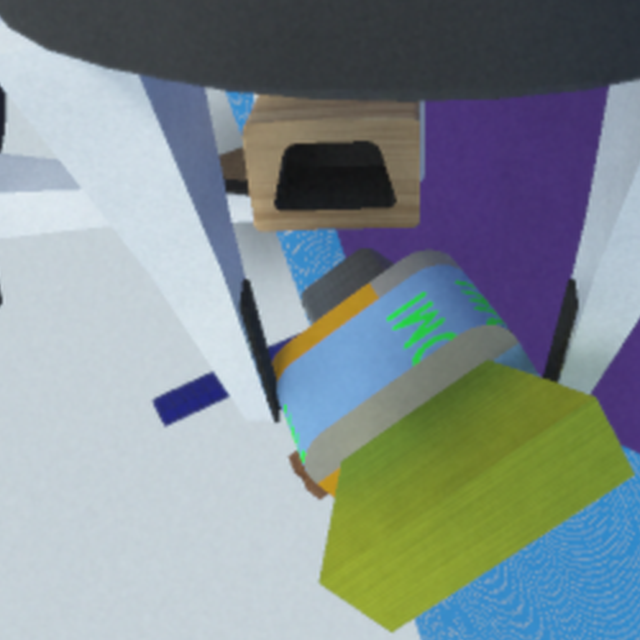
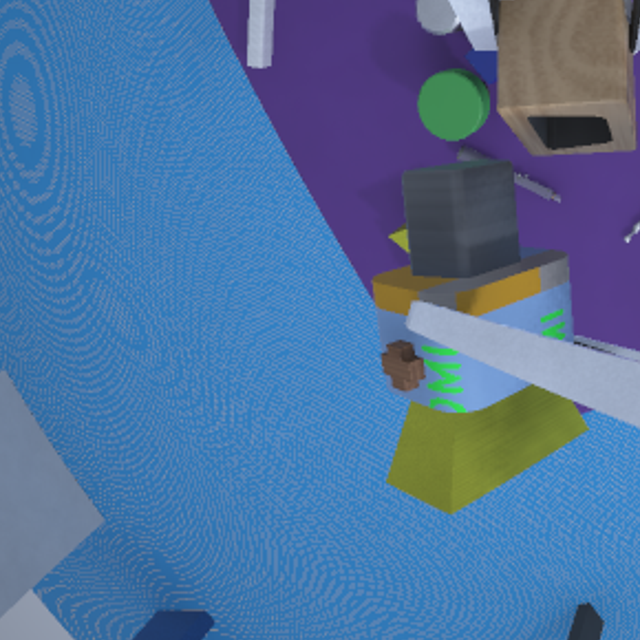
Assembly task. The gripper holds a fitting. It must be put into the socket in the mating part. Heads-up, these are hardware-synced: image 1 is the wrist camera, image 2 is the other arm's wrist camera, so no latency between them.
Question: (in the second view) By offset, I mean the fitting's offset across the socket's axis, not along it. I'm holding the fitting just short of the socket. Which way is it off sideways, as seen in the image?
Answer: Left.
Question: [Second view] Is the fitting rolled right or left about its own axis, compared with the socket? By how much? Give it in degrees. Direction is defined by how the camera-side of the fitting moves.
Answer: 30 deg left
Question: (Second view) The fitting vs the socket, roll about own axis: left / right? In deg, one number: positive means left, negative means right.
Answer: +30
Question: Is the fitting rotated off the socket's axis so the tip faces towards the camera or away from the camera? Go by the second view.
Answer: Towards
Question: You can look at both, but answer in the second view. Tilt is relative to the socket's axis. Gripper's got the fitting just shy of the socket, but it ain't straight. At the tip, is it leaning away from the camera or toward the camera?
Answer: Toward
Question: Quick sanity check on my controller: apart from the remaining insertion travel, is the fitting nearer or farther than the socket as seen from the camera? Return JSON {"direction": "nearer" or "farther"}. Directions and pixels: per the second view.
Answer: {"direction": "farther"}
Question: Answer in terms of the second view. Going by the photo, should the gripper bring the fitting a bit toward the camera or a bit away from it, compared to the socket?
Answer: A bit toward the camera, 8.4 mm.
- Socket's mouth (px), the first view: (333, 176)
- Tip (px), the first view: (349, 290)
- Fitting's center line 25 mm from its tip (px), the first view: (384, 349)
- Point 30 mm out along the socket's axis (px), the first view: (321, 241)
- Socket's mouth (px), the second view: (573, 132)
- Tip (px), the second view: (463, 164)
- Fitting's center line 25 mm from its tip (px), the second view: (472, 267)
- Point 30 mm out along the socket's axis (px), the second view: (575, 263)
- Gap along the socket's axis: 5.5 mm
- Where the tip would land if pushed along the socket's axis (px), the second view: (463, 142)
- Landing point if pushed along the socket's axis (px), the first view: (351, 277)
